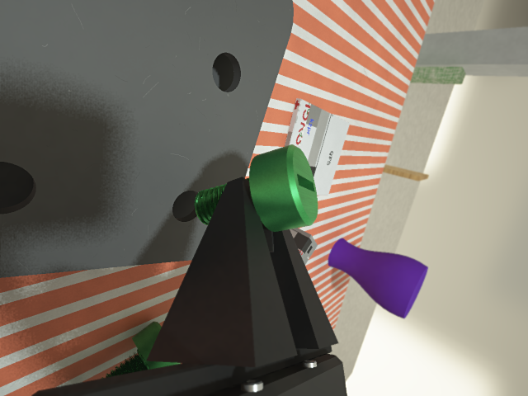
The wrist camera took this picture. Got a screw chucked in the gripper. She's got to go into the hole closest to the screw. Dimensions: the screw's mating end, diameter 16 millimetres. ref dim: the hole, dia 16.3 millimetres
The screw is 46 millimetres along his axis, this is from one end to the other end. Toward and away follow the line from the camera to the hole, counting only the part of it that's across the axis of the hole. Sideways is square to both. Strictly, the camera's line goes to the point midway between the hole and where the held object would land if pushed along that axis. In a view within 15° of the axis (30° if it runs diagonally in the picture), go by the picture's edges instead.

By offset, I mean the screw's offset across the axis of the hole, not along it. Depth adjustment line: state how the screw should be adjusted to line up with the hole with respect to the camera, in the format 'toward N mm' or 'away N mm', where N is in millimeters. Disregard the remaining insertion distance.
away 4.1 mm
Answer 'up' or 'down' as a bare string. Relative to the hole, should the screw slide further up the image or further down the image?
down
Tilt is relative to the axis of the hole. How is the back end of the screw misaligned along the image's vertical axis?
Tilted up
